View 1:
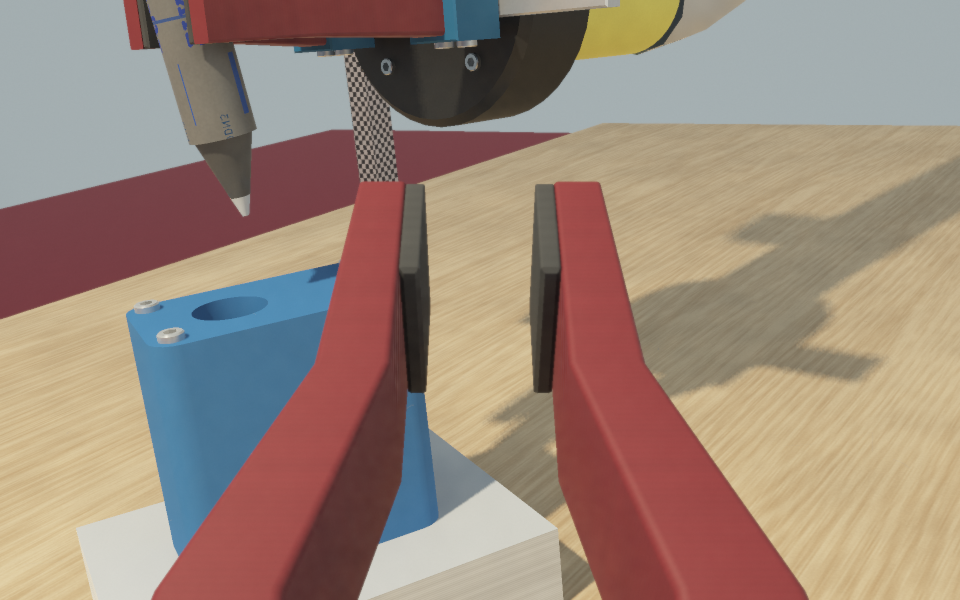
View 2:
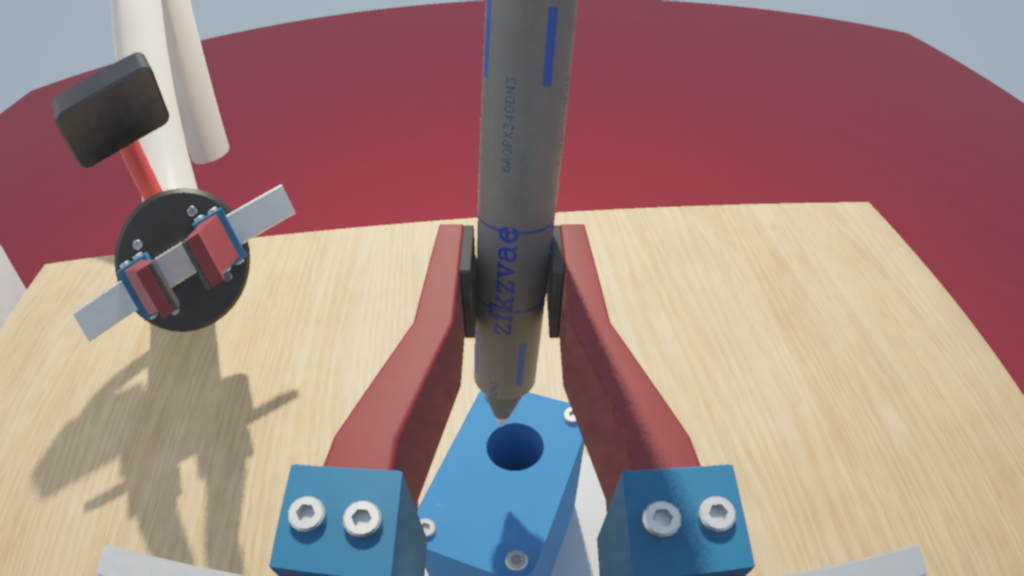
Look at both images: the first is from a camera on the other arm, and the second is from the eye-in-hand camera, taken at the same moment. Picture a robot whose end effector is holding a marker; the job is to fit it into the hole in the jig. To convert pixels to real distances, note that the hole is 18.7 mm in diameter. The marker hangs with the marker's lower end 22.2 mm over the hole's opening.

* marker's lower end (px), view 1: (245, 215)
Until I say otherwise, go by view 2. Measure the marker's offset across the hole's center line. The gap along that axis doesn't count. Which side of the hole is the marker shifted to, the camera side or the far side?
The camera side, 6.4 mm.
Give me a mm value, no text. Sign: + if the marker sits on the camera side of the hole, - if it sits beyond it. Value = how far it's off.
6.4
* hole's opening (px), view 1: (230, 308)
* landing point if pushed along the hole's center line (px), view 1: (260, 302)
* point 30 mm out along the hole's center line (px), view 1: (209, 188)
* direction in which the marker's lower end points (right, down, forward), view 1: [0.20, 0.93, 0.30]
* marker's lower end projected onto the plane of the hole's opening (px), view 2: (503, 463)
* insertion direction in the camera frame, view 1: [0.09, 0.95, 0.30]
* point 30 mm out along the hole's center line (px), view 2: (513, 389)
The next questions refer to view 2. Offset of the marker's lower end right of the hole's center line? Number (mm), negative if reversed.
-3.8
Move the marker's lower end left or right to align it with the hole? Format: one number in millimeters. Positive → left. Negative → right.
-3.8
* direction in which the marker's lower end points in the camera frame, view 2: [-0.06, 0.80, 0.59]
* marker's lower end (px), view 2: (501, 424)
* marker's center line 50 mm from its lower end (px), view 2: (511, 281)
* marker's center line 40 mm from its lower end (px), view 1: (198, 49)
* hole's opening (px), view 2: (515, 446)
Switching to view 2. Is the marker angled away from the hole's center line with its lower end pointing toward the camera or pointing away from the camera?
toward
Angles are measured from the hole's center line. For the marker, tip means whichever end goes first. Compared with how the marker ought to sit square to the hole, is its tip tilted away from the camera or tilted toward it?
Toward it
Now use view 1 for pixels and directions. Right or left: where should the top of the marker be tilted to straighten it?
right
